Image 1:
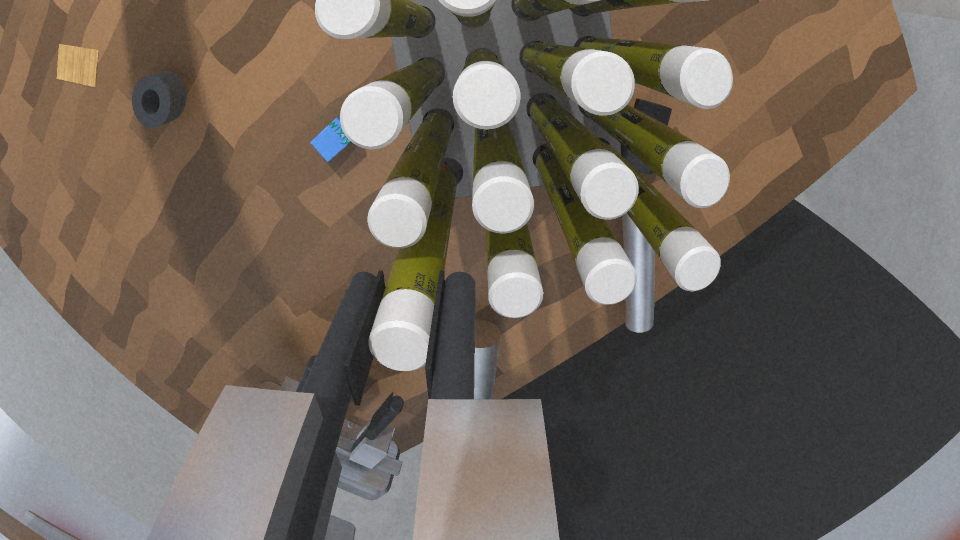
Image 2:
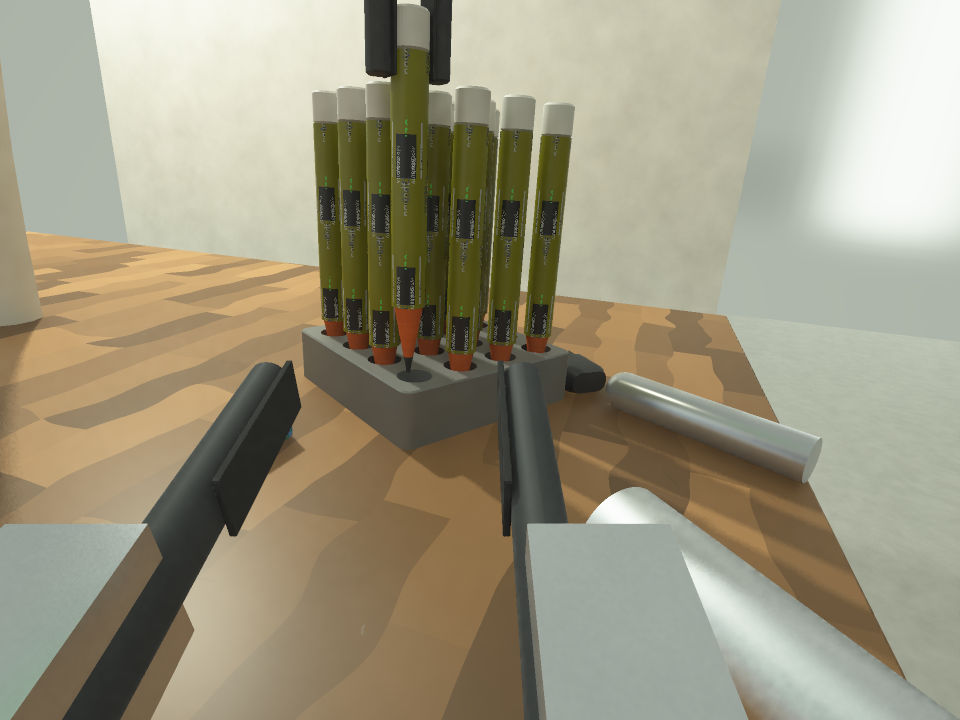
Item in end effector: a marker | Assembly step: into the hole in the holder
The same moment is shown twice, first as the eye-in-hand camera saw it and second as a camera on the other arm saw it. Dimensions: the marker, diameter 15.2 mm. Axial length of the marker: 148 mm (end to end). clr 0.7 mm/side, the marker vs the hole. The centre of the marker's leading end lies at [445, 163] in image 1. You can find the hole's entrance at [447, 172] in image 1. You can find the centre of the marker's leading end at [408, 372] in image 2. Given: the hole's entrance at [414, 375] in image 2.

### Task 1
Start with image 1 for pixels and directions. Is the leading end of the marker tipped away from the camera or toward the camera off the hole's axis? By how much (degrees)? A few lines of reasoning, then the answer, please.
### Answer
Leading end at [445, 163]
50 mm back along its center line: [436, 196]
If it were straight, that would be at [437, 197]
The difference has a component of 0.7 px toward the camera
At about 2.21 px/mm, that's 0.7 / 2.21 = 0.3 mm
Its rear end leans asin(0.3 / 50) = 0° that way
=> 0 degrees
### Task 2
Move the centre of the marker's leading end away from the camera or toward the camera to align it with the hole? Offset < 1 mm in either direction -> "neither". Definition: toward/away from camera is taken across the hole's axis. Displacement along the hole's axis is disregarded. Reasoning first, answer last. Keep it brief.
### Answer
Image 1: leading end at [445, 163], hole at [447, 172]
Image 2: leading end at [408, 372], hole at [414, 375]
Let g be the gap along the axis, d the offset away from image 1's camera, and s the offset to the right in image 1
s ≈ -2.1 mm
In image 1 it looks -4.6 mm out along the axis: 0.31 g + 0.95 d + 0.01 s = -4.6
In image 2 it looks 1.7 mm out along the axis: 0.93 g - 0.36 d + 0.07 s = 1.7
Solving: g = 0.1 mm, d = -4.9 mm
=> away
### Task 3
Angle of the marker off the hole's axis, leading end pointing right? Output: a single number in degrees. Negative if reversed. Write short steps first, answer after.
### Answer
Leading end at [445, 163]
50 mm back along its center line: [436, 196]
If it were straight, that would be at [437, 197]
The difference has a component of 0.7 px left
At about 2.37 px/mm, that's 0.7 / 2.37 = 0.3 mm
Its rear end leans asin(0.3 / 50) = 0° that way
=> 0
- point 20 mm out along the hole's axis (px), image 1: [444, 185]
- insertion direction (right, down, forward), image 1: [0.00, -0.51, 0.86]
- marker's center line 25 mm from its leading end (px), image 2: [408, 320]
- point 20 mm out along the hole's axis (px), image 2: [415, 334]
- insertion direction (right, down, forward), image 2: [-0.06, 0.94, 0.33]
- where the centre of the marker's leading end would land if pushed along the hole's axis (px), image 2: [408, 372]
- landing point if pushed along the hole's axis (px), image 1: [445, 163]
